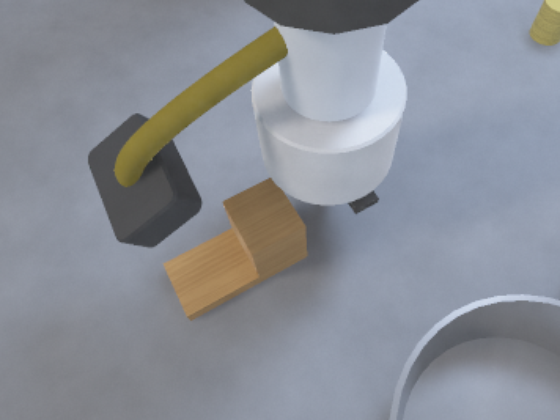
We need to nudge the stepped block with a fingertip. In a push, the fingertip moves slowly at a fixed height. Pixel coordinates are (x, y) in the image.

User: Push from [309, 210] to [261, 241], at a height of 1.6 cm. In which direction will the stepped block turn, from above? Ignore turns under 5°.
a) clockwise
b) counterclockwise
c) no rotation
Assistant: c
